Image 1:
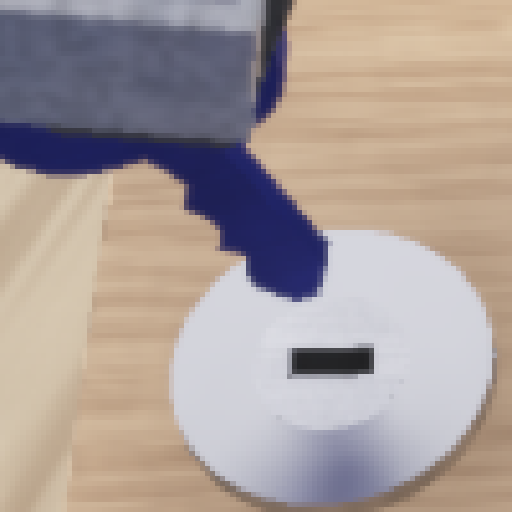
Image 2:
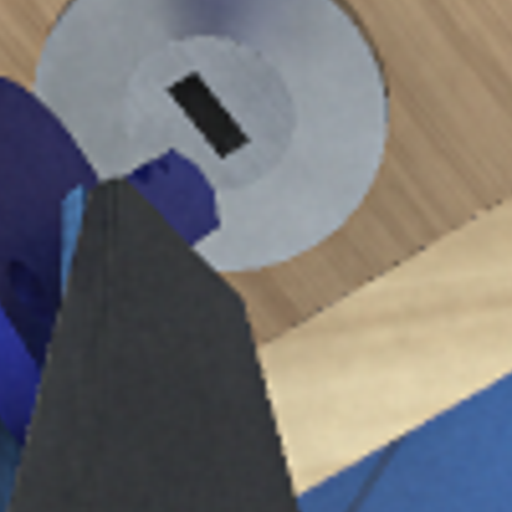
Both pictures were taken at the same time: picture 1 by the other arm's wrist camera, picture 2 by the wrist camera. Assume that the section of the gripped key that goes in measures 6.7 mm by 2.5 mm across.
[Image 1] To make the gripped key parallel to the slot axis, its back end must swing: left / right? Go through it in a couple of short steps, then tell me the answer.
Tip at [308, 286]
10 mm back along its center line: [242, 213]
If it were straight, that would be at [285, 211]
The difference has a component of 41.6 px left
At about 13.62 px/mm, that's 41.6 / 13.62 = 3.1 mm
Its back end leans asin(3.1 / 10) = 18° that way, so its tip points right
Final answer: Right

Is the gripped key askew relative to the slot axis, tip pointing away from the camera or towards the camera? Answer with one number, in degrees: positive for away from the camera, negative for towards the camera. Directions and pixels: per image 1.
-8

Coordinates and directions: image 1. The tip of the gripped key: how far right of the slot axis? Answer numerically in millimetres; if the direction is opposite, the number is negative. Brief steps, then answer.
Tip at [308, 286], slot at [331, 362]
Gap along the axis ≈ 11.1 mm
Pushed straight in, it lands at [332, 363]
Its miss has a component of 0.2 px right
Scale that way ≈ 12.48 px/mm
Offset = 0.2 / 12.48 = 0.0 mm
Final answer: 0.0
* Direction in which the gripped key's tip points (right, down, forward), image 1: [0.40, 0.55, 0.73]
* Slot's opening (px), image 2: [208, 114]
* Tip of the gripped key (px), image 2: [191, 186]
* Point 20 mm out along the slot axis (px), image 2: [178, 246]
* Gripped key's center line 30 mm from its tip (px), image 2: [58, 271]
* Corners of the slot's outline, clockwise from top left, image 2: [165, 88], [195, 70], [251, 140], [221, 159]
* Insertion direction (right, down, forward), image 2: [0.11, -0.36, 0.93]
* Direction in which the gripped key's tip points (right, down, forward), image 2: [0.27, -0.06, 0.96]
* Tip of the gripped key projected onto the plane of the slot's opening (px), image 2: [207, 116]

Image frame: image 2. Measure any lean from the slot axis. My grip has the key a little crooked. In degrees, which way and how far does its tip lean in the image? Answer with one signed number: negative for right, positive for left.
-13°

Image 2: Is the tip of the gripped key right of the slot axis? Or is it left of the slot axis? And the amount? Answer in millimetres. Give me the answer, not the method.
0.0 mm
